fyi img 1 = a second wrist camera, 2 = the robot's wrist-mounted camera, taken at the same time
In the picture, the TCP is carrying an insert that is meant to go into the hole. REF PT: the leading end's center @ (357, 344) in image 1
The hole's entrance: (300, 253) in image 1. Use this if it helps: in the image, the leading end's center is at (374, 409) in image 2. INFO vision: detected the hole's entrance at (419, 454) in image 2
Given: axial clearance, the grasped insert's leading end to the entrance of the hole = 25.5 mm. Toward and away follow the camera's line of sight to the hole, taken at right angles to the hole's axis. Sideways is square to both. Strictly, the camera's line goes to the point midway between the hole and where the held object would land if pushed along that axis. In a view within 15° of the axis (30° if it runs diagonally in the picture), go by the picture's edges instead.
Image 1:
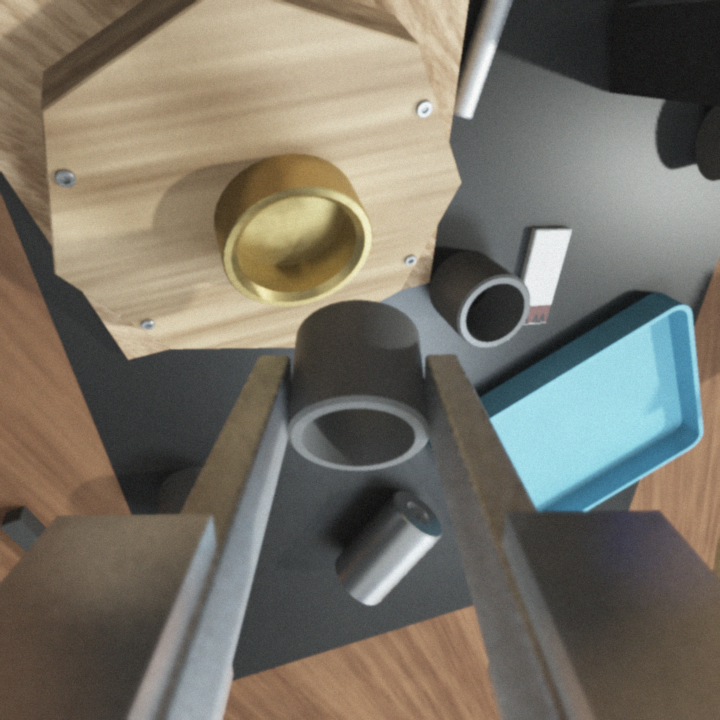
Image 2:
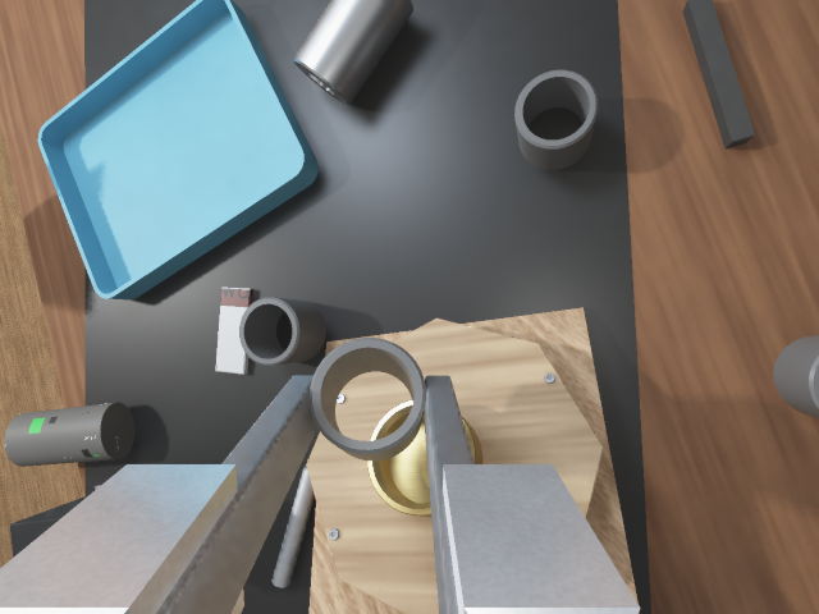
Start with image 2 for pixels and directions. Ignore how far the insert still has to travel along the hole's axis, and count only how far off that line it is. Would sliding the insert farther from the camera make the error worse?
Yes

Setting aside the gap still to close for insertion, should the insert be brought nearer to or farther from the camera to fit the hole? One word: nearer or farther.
nearer

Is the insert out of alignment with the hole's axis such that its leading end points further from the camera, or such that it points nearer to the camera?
further

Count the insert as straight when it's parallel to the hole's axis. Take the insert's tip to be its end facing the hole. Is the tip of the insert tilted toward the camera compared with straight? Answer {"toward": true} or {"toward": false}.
{"toward": false}

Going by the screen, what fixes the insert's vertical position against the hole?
Bring it lower

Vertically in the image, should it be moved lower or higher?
Lower
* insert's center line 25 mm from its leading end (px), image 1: (358, 427)
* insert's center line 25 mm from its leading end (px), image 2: (368, 395)
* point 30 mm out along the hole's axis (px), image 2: (391, 440)
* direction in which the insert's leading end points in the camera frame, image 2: [0.00, 0.36, 0.93]
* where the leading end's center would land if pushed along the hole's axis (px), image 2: (399, 425)
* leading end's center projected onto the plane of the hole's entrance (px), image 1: (330, 275)

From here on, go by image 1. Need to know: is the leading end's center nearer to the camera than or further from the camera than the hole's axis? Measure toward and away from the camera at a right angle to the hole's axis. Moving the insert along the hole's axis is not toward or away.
further

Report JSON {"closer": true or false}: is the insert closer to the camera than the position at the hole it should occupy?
{"closer": false}
